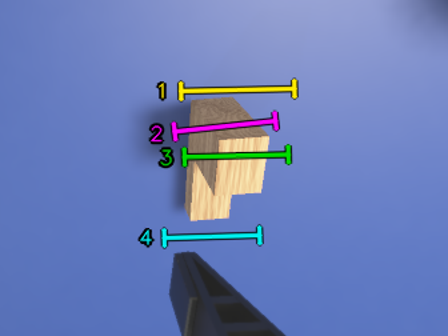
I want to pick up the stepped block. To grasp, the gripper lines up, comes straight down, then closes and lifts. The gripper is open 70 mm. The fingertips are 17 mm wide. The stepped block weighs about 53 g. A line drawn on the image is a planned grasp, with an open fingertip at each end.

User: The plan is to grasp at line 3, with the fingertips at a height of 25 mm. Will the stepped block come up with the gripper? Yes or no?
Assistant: Yes
